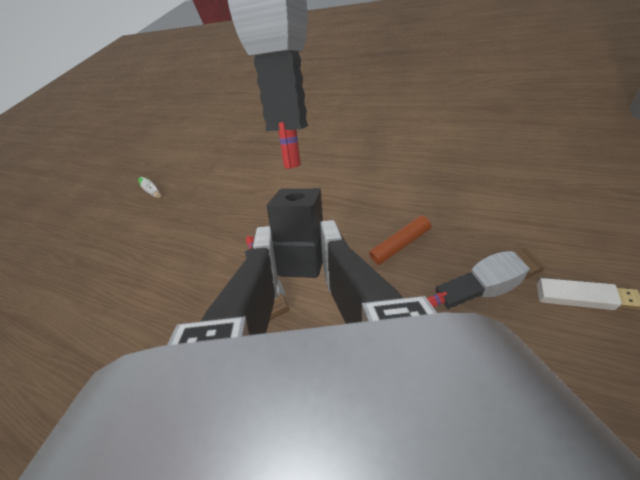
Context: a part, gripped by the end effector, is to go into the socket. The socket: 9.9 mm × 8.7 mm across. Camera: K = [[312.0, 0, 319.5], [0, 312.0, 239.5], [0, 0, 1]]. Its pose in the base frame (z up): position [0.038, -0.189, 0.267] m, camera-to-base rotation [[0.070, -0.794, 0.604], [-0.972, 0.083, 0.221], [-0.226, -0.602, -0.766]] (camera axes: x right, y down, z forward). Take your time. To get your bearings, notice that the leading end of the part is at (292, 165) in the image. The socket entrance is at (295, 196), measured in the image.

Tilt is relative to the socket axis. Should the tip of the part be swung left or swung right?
It should be swung left.

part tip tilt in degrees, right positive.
2

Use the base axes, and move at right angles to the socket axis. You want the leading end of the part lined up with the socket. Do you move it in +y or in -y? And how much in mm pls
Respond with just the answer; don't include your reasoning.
-y, 1 mm

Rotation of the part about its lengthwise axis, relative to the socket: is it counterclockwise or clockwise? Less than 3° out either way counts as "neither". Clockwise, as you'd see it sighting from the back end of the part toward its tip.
Clockwise

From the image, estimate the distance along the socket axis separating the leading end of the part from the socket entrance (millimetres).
12 mm

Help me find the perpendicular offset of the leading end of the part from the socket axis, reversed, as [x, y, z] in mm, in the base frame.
[-5.8, -1.4, 2.5]

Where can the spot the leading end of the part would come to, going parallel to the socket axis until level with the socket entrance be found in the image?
(295, 191)

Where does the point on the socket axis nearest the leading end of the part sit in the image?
(292, 169)

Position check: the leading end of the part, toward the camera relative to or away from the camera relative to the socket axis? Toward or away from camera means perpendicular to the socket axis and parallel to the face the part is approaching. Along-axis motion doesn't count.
Away

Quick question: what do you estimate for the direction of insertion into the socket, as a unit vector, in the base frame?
[-0.42, 0.11, -0.90]

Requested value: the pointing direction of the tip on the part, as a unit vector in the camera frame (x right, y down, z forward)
[0.10, 0.89, 0.45]

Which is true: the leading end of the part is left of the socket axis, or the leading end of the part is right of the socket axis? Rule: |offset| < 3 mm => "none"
none

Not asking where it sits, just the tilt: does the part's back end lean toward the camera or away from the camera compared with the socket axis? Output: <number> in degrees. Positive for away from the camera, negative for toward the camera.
1
